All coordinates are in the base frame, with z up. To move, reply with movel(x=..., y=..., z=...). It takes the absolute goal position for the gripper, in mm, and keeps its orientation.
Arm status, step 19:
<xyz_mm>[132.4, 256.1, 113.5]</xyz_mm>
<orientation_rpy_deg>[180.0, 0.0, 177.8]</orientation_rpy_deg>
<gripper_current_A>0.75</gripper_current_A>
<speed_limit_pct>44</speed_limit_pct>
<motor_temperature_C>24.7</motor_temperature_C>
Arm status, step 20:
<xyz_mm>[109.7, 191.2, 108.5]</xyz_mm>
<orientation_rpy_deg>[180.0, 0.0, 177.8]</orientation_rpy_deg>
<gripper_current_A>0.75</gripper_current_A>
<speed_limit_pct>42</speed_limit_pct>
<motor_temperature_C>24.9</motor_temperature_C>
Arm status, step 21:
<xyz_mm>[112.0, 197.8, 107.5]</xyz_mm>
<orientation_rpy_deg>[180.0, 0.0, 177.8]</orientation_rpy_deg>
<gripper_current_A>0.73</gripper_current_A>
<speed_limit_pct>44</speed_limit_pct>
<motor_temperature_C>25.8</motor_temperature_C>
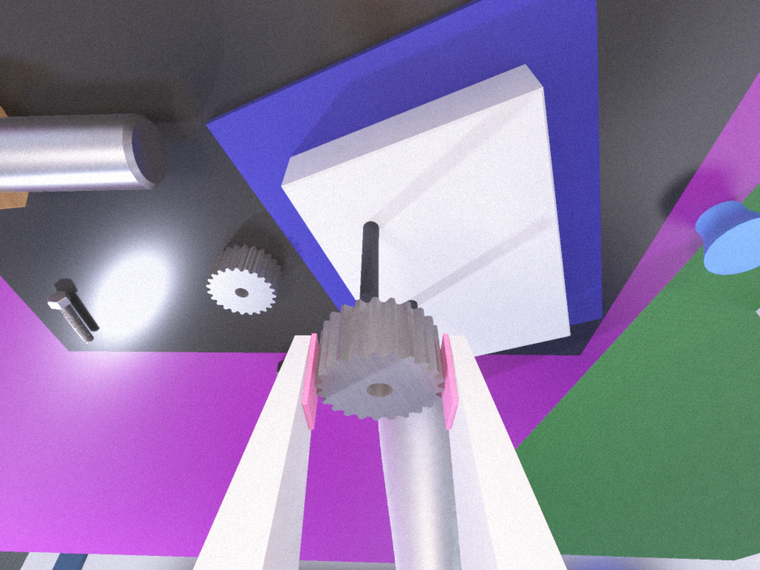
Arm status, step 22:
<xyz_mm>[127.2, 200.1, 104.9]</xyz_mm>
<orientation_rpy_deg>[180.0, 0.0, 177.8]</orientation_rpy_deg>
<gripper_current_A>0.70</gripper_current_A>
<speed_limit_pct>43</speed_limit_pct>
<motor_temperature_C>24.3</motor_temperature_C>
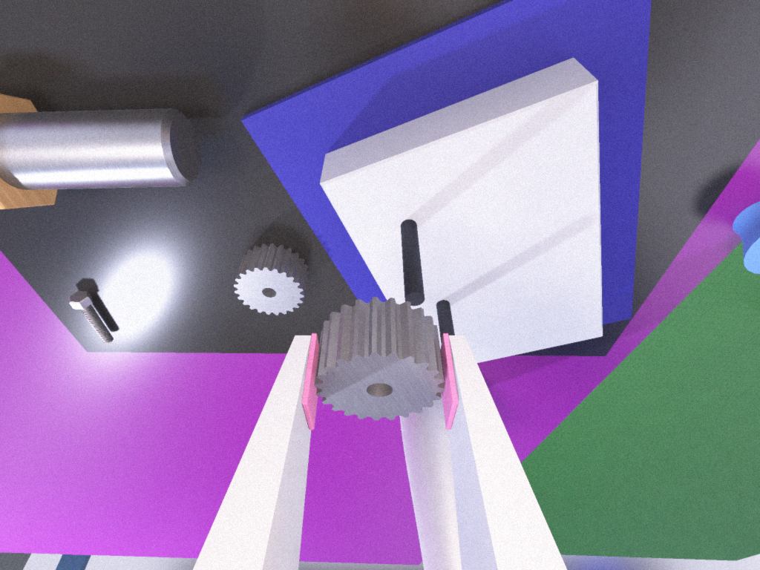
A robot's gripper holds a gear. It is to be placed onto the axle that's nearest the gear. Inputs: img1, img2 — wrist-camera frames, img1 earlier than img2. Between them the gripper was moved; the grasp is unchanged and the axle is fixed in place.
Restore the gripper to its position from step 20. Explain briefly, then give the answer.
Now at [127.2, 200.1, 104.9]
Move by [-17.5, -8.9, 3.6]
x: 127.2 - 17.5 = 109.7
y: 200.1 - 8.9 = 191.2
z: 104.9 + 3.6 = 108.5
So: movel(x=109.7, y=191.2, z=108.5)
